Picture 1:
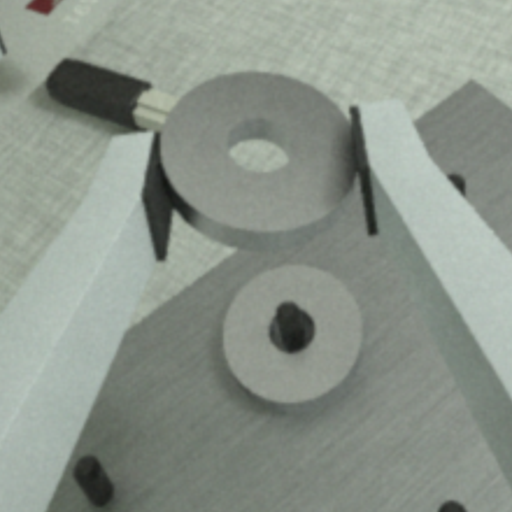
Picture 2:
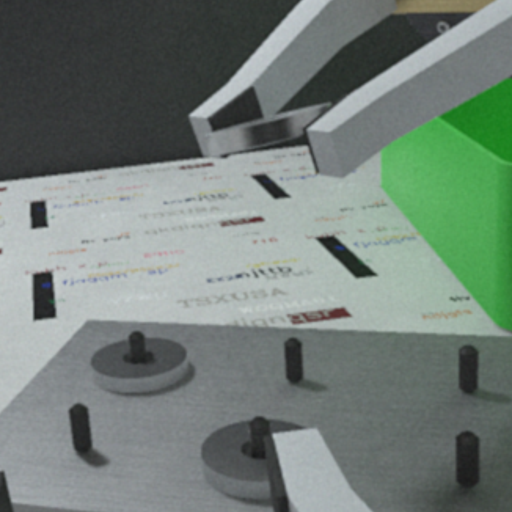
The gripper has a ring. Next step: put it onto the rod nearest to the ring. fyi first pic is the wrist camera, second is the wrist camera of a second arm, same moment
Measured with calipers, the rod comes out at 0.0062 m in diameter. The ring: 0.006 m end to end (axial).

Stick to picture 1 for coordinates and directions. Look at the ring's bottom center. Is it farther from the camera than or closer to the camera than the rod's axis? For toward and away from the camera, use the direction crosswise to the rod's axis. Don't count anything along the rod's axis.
Closer
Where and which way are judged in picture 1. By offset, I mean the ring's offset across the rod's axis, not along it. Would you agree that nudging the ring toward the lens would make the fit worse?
Yes
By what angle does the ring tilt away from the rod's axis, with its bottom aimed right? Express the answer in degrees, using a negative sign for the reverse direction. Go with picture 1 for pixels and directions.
-13
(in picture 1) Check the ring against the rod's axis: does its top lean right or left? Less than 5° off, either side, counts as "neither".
Right
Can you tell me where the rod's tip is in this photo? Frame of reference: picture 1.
(286, 310)
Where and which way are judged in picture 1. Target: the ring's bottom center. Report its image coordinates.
(257, 165)
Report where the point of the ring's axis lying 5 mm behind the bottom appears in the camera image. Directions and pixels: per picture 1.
(259, 147)
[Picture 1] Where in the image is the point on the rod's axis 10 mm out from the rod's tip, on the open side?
(281, 288)
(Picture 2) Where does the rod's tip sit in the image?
(259, 418)
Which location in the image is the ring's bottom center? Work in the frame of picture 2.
(272, 139)
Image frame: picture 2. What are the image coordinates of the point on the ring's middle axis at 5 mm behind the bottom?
(268, 121)
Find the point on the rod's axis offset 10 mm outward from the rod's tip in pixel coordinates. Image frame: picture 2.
(257, 386)
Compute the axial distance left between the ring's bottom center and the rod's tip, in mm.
77.4
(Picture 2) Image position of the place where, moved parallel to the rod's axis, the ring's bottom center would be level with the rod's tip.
(286, 395)
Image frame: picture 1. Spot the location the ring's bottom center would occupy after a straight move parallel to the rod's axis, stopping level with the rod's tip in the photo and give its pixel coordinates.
(307, 371)
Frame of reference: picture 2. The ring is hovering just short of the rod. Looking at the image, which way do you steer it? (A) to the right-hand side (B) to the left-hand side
B
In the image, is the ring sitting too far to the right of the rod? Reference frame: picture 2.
Yes
